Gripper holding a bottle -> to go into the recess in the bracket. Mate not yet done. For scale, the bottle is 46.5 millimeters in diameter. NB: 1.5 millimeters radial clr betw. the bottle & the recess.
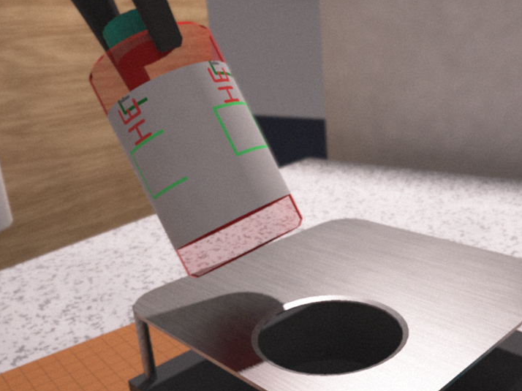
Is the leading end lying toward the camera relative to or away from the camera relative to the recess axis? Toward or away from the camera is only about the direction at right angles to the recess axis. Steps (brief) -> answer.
Leading end at (248, 251), recess at (329, 330)
Gap along the axis ≈ 21.6 mm
Pushed straight in, it lands at (254, 304)
Its miss has a component of 33.1 px away from the camera
Scale that way ≈ 1.33 px/mm
Offset = 33.1 / 1.33 = 24.9 mm
Answer: away
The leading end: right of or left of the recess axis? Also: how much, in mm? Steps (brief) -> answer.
Leading end at (248, 251), recess at (329, 330)
Gap along the axis ≈ 21.6 mm
Pushed straight in, it lands at (254, 304)
Its miss has a component of 73.0 px left
Scale that way ≈ 2.79 px/mm
Offset = 73.0 / 2.79 = 26.2 mm
Answer: left, 26.2 mm
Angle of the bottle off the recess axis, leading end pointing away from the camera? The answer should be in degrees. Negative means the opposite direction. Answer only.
-19
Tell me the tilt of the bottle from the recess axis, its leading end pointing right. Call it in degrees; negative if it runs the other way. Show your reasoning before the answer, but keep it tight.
Leading end at (248, 251)
50 mm back along its center line: (186, 128)
If it were straight, that would be at (234, 114)
The difference has a component of 53.7 px left
At about 2.88 px/mm, that's 53.7 / 2.88 = 18.6 mm
Its tail end leans asin(18.6 / 50) = 22° that way, so its leading end points right
Answer: 22
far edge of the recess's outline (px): (323, 298)
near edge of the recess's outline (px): (338, 371)
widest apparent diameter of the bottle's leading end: 117 px
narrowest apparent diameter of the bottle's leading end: 3 px
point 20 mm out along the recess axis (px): (326, 277)
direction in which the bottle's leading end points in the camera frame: [0.45, 0.89, 0.03]
